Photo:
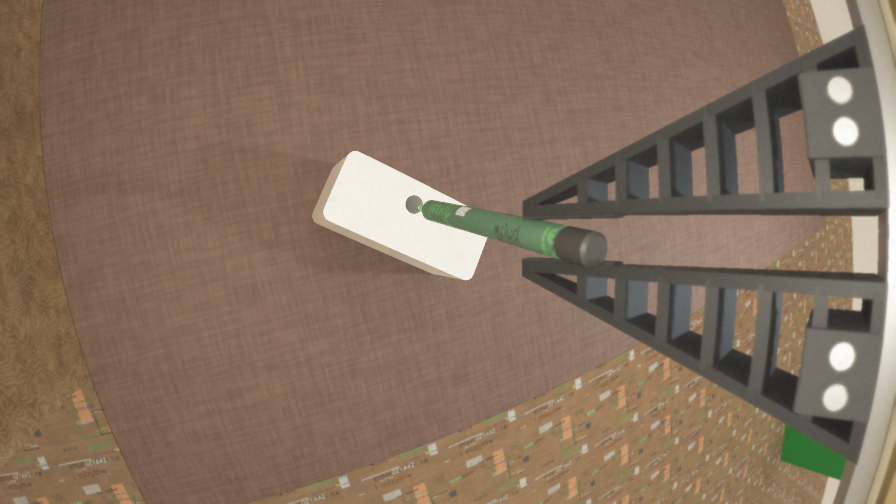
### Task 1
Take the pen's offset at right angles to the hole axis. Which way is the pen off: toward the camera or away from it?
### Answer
Toward the camera, 5.8 mm.
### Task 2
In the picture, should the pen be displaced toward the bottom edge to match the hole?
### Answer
No
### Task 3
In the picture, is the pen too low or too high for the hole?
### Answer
It's too low in the picture.
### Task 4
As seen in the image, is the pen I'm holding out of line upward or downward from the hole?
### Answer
downward
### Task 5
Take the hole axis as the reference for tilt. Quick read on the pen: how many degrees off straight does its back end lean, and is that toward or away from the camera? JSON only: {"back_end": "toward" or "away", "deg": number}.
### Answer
{"back_end": "toward", "deg": 1.9}
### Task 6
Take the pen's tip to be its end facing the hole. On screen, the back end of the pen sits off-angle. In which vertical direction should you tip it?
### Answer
Up
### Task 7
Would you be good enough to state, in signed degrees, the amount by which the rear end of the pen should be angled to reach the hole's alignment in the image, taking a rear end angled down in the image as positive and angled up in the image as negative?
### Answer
-8.0°
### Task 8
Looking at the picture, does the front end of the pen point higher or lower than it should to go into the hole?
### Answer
higher
